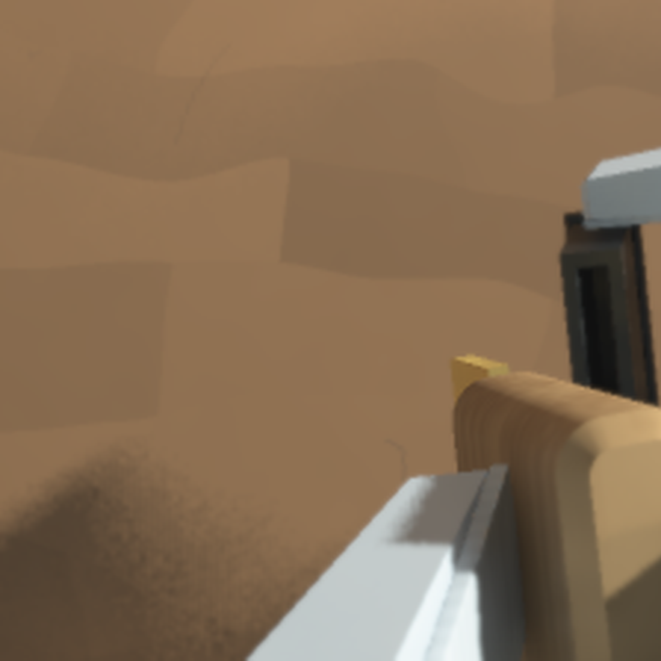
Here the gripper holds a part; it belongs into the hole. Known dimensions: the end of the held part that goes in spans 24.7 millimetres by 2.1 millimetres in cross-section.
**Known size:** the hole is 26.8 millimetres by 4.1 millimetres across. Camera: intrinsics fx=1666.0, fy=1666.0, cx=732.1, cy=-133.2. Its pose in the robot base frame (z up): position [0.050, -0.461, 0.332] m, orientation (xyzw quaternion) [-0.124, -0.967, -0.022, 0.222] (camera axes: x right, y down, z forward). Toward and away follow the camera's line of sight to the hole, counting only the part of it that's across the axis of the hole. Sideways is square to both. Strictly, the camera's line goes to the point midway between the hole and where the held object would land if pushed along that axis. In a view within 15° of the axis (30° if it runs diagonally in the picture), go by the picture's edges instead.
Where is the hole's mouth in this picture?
(600, 357)

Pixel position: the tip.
(464, 461)

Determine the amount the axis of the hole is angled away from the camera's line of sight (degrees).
18°

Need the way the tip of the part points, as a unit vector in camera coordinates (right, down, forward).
[-0.30, 0.23, 0.93]

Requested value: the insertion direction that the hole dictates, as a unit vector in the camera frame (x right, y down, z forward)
[0.01, -0.01, 1.00]

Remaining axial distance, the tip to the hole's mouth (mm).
53.8 mm

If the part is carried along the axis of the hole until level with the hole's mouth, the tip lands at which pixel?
(525, 330)

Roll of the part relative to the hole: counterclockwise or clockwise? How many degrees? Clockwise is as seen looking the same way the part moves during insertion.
0°

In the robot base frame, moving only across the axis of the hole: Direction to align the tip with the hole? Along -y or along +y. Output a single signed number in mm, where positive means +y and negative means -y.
6.4

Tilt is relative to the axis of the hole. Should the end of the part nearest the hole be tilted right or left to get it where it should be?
right

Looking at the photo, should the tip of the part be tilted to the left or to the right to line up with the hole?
To the right.

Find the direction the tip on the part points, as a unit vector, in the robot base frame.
[-0.08, 0.24, -0.97]

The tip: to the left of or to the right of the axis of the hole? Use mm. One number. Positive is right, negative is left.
-12.0

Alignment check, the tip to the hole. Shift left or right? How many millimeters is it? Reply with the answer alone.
right, 12.0 mm

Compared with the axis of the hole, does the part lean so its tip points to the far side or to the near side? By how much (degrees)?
far side, 20°

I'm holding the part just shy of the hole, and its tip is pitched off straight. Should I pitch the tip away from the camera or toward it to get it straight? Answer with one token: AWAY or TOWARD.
TOWARD

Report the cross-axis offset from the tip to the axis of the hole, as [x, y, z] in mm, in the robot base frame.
[-8.9, 6.4, 5.0]
